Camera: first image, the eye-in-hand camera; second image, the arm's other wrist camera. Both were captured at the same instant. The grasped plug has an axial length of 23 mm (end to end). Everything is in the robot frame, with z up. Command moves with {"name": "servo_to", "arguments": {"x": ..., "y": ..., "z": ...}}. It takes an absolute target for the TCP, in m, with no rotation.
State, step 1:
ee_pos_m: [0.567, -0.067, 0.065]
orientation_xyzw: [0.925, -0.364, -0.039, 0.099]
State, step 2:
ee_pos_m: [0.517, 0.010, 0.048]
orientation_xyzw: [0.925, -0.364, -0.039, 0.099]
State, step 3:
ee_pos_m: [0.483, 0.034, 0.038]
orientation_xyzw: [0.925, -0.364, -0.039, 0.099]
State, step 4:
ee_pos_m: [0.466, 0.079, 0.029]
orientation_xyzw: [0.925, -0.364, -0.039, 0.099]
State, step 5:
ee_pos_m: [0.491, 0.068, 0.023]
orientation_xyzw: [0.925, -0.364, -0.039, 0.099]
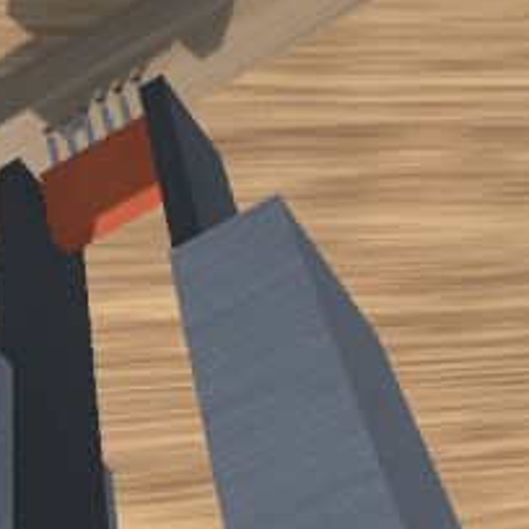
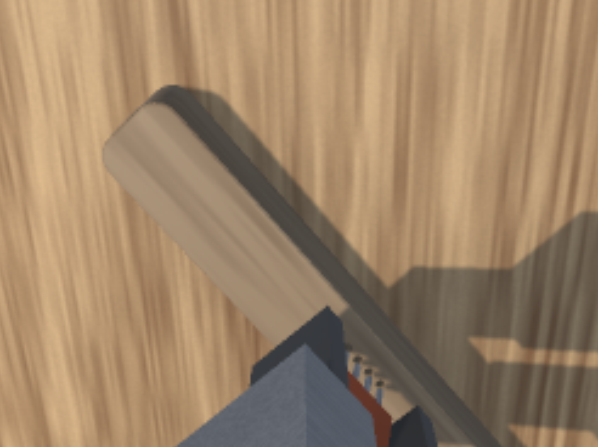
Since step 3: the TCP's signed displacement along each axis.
[0.008, 0.034, -0.015]
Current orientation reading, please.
[0.925, -0.364, -0.039, 0.099]
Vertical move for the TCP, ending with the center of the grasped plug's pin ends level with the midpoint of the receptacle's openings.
{"name": "servo_to", "arguments": {"x": 0.491, "y": 0.068, "z": 0.021}}
